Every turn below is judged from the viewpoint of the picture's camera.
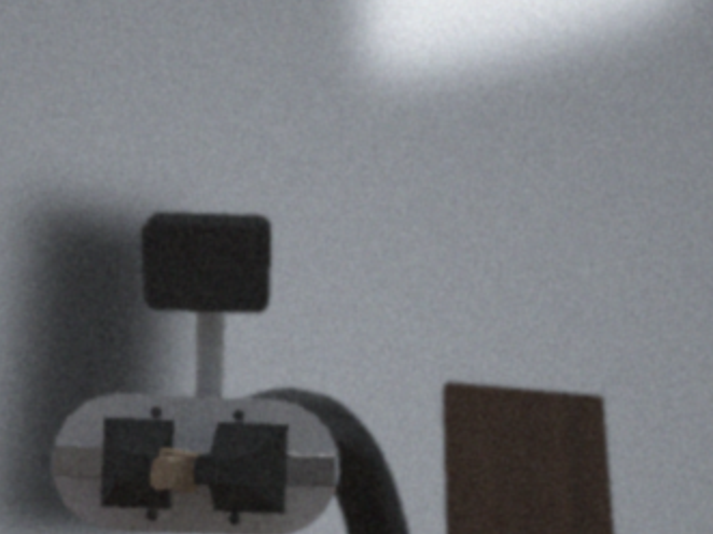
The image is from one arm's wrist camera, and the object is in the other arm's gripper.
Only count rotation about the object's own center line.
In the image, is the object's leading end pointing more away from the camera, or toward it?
toward
